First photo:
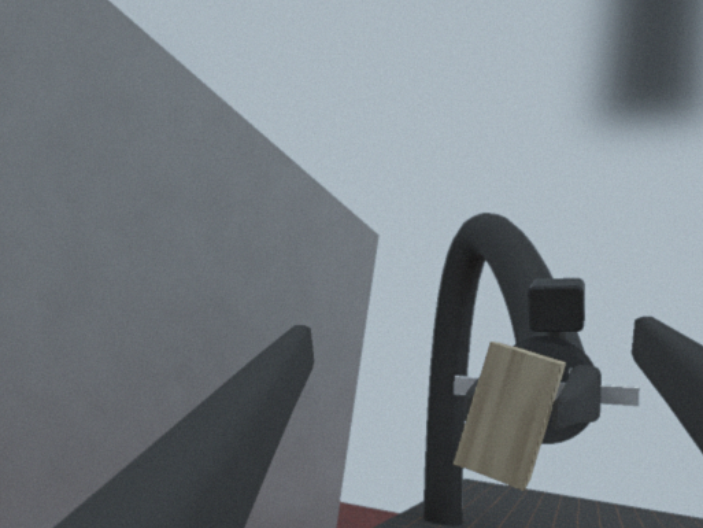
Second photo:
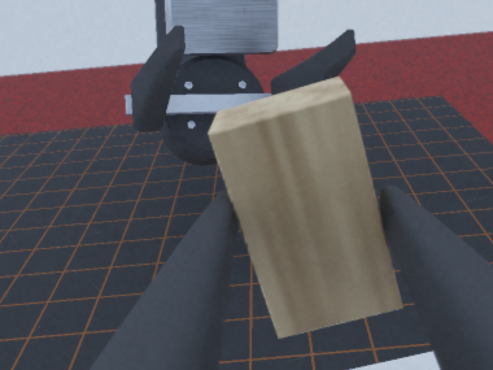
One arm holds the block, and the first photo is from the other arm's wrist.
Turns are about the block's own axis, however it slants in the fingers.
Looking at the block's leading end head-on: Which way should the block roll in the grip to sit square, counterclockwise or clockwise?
Counterclockwise
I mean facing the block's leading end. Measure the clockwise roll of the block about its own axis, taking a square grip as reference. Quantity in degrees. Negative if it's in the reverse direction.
15
